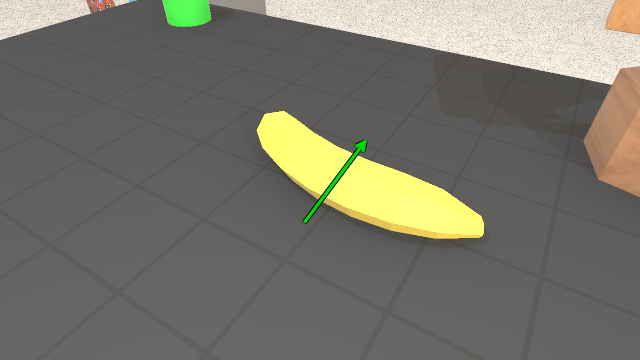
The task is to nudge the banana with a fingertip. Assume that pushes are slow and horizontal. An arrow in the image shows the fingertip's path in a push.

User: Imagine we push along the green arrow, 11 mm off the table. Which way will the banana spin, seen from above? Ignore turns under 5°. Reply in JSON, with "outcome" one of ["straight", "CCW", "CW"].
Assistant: {"outcome": "CCW"}

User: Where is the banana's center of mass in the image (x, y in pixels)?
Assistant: (335, 169)
